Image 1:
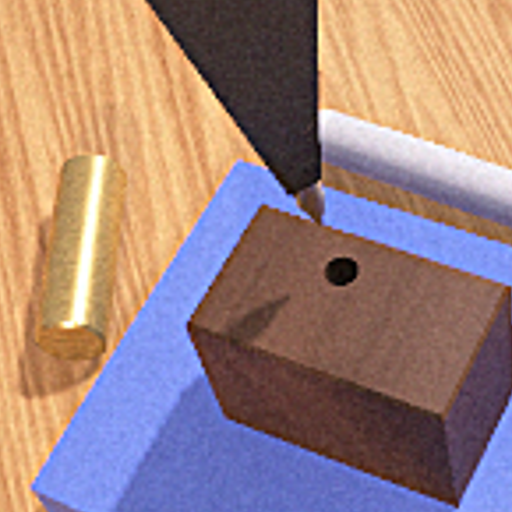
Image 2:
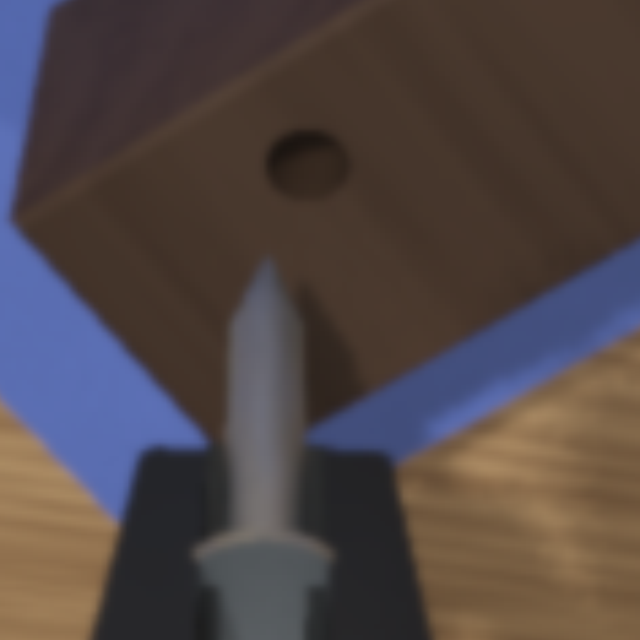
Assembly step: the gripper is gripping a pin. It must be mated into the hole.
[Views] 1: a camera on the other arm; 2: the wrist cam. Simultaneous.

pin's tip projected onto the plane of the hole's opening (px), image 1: (330, 262)
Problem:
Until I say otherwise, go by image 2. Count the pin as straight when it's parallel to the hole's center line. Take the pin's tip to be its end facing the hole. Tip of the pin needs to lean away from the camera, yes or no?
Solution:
Yes
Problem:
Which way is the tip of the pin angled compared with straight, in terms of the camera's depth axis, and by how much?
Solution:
Toward the camera, 5°
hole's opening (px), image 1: (341, 271)
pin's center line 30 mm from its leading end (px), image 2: (263, 571)
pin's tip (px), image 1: (321, 223)
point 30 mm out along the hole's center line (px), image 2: (307, 407)
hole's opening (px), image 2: (307, 165)
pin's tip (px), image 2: (268, 261)
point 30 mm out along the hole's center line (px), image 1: (316, 168)
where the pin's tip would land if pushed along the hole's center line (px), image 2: (270, 173)
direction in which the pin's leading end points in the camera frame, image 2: [-0.01, -0.54, 0.84]
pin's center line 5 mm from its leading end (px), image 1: (314, 207)
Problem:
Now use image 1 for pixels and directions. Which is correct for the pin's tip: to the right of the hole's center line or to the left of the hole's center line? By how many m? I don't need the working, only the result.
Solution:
left, 0.0015 m
